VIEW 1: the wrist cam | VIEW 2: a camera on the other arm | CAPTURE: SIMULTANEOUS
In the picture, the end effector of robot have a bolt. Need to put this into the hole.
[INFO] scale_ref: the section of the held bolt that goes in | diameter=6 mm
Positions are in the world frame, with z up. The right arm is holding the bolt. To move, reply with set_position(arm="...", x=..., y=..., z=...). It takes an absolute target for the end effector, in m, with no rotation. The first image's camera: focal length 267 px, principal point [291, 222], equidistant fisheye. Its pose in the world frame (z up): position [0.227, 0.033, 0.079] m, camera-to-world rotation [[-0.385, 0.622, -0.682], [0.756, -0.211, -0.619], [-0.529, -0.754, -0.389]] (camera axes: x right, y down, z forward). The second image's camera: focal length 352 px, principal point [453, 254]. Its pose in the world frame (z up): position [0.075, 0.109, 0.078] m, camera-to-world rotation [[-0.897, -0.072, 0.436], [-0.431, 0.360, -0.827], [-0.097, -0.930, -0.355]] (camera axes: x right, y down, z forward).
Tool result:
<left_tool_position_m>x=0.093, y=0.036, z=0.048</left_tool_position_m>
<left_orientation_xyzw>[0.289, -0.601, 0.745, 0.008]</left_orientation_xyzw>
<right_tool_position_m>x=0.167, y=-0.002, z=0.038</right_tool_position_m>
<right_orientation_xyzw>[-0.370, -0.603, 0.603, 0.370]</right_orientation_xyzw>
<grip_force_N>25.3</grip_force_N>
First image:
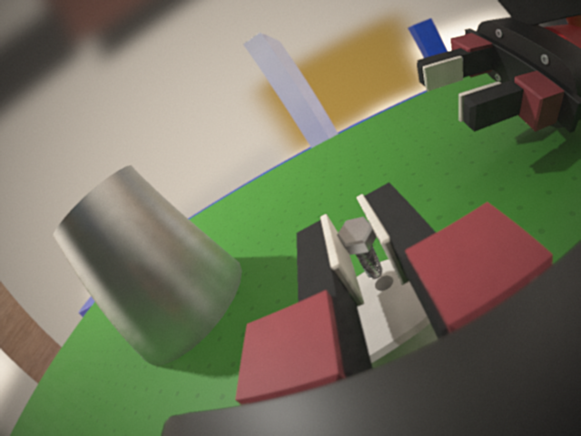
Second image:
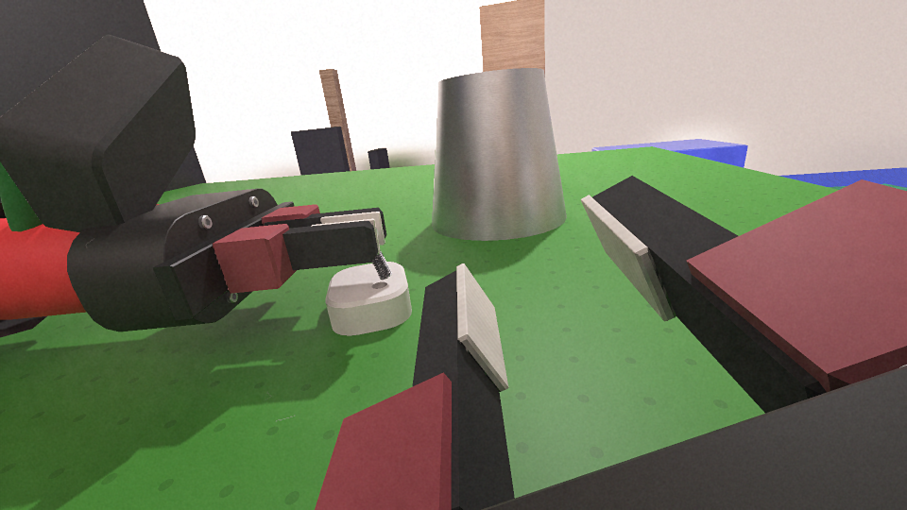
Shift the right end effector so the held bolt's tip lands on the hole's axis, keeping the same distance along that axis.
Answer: set_position(arm="right", x=0.169, y=0.001, z=0.038)
